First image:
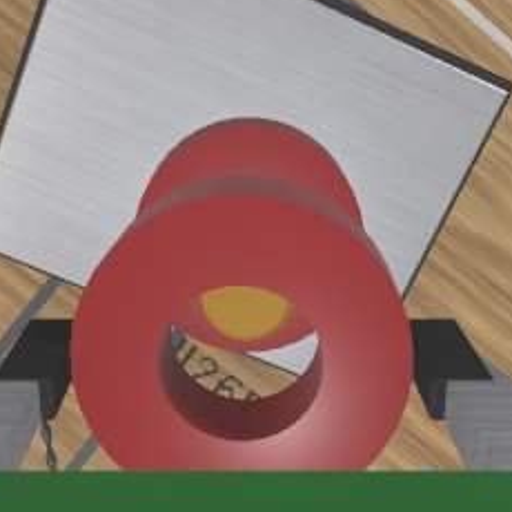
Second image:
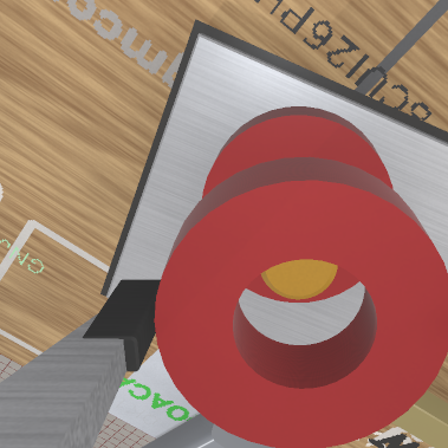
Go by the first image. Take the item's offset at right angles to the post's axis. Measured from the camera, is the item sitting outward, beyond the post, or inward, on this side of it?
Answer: Outward
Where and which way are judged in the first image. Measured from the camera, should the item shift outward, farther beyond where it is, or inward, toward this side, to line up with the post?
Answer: Inward
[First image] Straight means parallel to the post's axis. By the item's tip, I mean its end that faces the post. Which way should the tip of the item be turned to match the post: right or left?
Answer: Left
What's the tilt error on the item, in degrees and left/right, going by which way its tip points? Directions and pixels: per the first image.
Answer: 2° right
